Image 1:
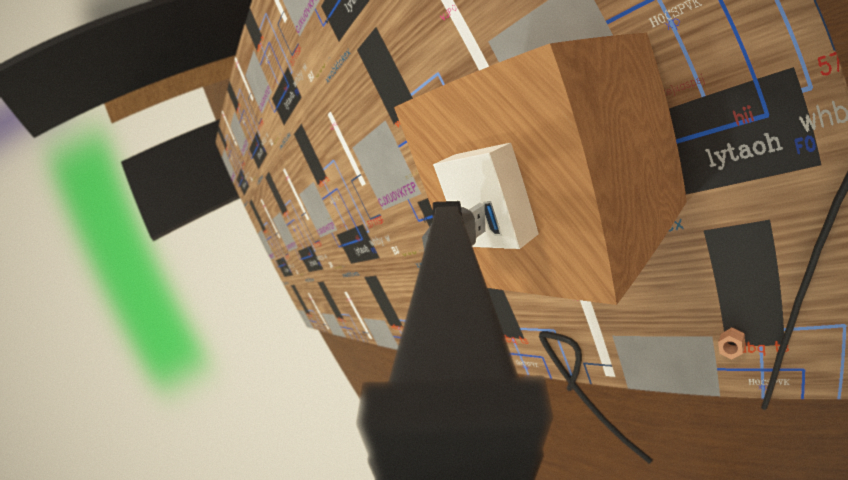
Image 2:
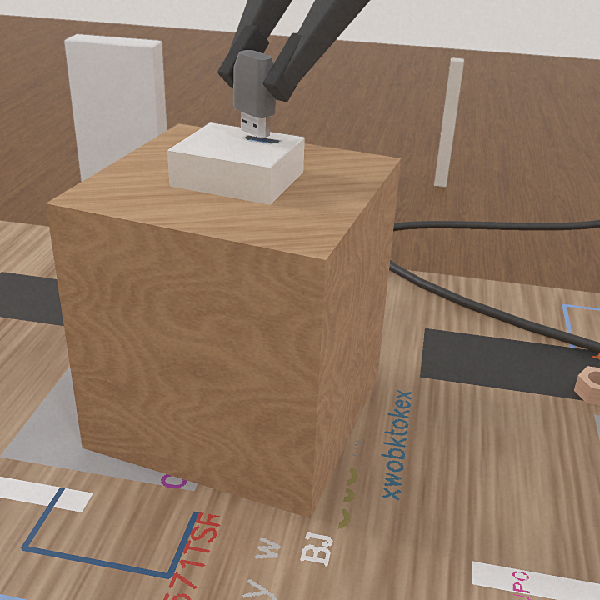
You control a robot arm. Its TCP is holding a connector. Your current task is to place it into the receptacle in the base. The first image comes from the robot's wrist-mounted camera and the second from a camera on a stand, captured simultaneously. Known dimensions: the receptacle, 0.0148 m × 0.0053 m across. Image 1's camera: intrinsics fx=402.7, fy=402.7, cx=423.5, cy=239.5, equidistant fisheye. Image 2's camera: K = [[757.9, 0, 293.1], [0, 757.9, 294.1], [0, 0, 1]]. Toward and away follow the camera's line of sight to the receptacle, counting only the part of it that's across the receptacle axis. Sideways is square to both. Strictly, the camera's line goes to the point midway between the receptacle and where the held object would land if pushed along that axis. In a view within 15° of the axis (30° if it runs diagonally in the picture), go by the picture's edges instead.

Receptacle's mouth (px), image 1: [490, 218]
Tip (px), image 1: [481, 216]
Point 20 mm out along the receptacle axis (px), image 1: [460, 238]
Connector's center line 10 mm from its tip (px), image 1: [466, 226]
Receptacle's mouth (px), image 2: [261, 139]
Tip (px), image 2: [253, 132]
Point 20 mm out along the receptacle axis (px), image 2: [262, 90]
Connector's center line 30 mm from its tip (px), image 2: [255, 57]
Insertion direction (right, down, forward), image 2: [-0.03, 0.86, 0.51]
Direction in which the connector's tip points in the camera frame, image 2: [-0.05, 0.83, 0.55]
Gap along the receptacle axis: 3.3 mm
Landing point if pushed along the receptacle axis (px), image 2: [253, 140]
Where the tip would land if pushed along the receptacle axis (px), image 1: [486, 213]

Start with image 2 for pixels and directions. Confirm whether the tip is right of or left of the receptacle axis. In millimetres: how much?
Left, 3.2 mm

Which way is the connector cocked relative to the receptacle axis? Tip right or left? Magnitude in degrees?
Left, 1 deg

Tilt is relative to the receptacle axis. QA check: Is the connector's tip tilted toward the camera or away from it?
The tip is tilted 3° away from the camera.

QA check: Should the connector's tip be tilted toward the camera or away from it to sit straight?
The tip should be tilted 3° toward the camera.

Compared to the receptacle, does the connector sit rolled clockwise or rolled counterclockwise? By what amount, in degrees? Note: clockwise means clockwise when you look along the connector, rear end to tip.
Clockwise, 22 deg

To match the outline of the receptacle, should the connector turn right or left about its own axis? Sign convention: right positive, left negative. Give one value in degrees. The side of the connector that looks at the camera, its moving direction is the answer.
22
